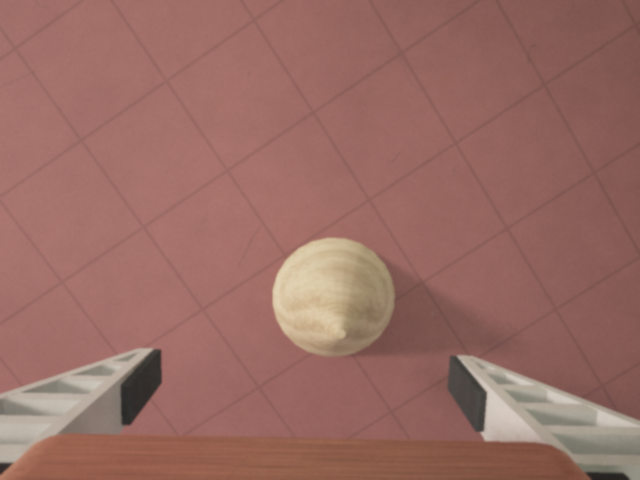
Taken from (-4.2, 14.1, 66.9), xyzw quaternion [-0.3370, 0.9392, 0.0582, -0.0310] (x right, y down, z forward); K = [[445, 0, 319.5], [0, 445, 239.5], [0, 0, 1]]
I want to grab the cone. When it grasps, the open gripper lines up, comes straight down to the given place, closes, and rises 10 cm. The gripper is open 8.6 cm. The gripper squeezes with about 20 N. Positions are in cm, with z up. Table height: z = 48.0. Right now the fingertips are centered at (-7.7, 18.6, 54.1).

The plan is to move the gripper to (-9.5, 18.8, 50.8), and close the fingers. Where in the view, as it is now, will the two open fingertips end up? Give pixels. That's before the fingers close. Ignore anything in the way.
(226, 362) and (451, 367)

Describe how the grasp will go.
The fingers miss it, and close on air.

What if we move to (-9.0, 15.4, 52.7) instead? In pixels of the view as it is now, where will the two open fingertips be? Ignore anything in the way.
(266, 299) and (526, 306)

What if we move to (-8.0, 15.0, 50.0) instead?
(261, 258) and (482, 264)

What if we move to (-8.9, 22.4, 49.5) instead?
(167, 408) and (376, 412)

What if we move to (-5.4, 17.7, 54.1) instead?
(118, 296) and (411, 304)

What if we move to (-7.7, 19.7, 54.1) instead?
(138, 395) and (422, 400)

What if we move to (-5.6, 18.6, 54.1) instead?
(106, 324) and (397, 331)

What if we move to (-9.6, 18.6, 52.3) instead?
(224, 377) and (472, 382)

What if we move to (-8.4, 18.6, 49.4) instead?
(214, 328) and (425, 333)
